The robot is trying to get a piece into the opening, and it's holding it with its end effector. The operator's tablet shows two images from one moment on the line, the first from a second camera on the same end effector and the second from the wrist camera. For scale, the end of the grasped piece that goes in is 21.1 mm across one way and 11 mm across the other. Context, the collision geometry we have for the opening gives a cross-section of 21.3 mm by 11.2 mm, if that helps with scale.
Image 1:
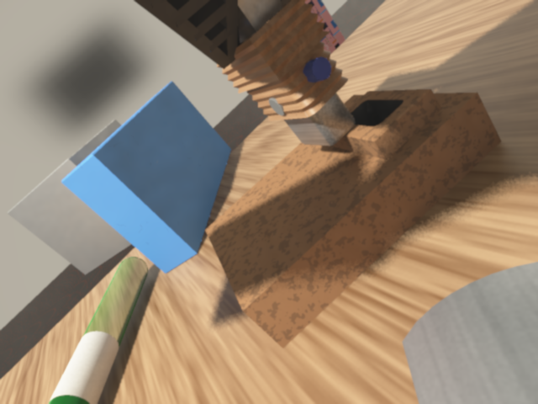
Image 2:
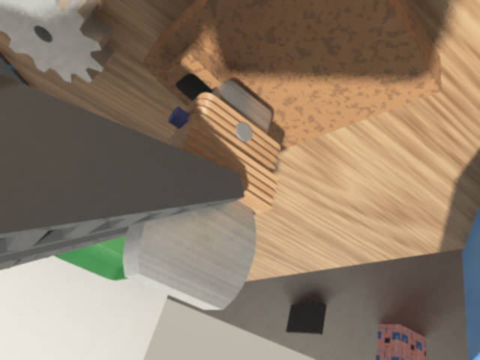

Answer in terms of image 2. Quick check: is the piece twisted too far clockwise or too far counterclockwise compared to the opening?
counterclockwise
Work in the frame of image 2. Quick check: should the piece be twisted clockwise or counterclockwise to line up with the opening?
clockwise
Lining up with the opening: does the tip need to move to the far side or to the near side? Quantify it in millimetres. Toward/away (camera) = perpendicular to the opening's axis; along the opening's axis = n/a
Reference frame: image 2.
Far side, 6.4 mm
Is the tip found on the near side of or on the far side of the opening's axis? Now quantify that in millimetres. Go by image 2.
Near side, 6.4 mm
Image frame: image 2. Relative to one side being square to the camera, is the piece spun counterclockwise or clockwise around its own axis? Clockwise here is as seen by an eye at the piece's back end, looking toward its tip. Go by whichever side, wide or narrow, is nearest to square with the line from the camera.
Clockwise
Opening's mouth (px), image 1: (370, 112)
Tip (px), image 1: (328, 133)
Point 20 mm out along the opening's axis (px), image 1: (333, 54)
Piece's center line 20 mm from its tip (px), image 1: (289, 81)
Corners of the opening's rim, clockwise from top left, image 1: (339, 122), (365, 99), (406, 99), (376, 127)
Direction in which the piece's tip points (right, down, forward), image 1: [0.62, 0.69, 0.38]
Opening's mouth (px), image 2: (204, 98)
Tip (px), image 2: (242, 103)
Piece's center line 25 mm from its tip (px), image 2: (222, 160)
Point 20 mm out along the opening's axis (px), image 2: (185, 140)
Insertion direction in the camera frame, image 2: [0.27, -0.82, 0.50]
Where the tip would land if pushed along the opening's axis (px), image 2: (243, 101)
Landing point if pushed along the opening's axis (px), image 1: (329, 135)
